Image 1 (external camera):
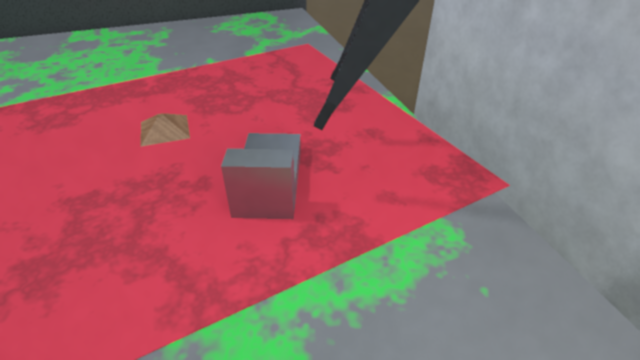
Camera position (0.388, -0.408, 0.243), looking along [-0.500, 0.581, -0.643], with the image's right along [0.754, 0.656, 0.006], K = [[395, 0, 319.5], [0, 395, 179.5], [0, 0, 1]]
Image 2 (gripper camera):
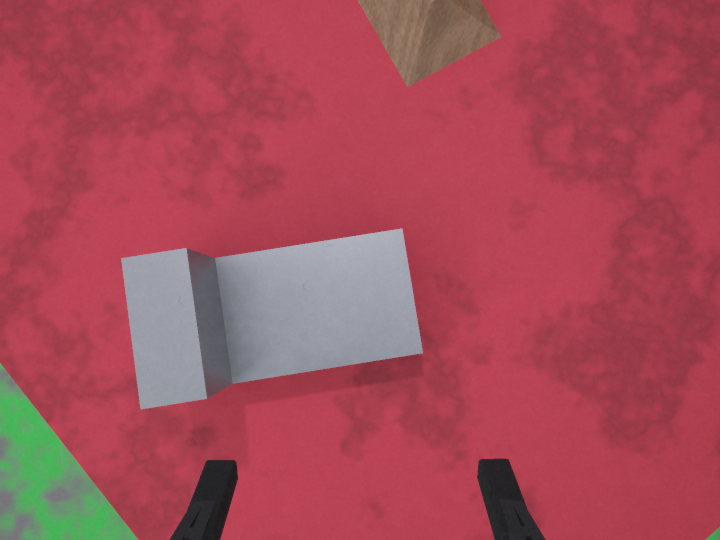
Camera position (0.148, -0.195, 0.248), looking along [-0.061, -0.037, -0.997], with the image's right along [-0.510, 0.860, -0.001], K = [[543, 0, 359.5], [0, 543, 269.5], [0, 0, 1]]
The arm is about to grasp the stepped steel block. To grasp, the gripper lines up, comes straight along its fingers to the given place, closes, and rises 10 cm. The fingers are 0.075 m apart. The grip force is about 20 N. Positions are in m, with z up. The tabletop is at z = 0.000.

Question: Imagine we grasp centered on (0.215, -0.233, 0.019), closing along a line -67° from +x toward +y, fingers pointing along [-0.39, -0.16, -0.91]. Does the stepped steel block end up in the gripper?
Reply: No.
